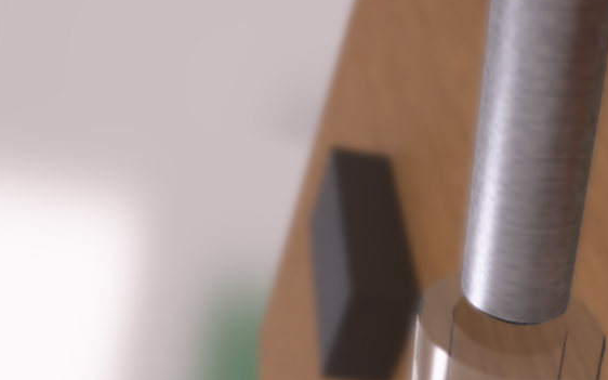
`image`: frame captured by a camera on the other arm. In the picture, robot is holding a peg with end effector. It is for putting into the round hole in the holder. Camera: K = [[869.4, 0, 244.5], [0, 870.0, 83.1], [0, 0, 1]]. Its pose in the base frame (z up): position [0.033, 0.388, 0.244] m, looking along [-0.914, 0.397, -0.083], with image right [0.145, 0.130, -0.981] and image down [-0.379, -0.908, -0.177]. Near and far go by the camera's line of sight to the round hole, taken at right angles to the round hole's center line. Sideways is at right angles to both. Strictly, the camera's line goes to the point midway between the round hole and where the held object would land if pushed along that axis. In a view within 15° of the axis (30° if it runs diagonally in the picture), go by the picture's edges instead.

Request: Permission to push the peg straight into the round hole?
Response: Yes. It's lined up and straight, so push it straight in.
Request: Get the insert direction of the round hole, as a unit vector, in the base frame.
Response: [-0.68, -0.70, -0.19]
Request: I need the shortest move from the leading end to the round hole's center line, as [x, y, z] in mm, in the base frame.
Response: [-0.1, 0.1, 0.0]
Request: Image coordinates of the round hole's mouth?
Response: (509, 320)
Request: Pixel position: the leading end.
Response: (512, 300)
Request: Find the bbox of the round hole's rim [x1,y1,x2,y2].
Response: [453, 288, 567, 356]
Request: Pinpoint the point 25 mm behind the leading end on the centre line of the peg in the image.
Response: (548, 37)
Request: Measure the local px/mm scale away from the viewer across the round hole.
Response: 6.4
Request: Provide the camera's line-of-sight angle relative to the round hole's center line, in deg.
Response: 55°
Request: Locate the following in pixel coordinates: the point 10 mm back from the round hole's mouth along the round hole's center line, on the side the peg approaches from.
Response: (522, 224)
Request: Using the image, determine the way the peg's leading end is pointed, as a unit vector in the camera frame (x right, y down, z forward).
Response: [0.00, 0.93, 0.36]
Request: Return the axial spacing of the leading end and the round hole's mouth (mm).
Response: 2.3 mm
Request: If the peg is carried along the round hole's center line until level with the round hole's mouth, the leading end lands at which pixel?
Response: (510, 321)
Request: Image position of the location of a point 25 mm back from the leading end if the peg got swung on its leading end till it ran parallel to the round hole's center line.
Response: (547, 37)
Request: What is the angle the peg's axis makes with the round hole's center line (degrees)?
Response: 0°
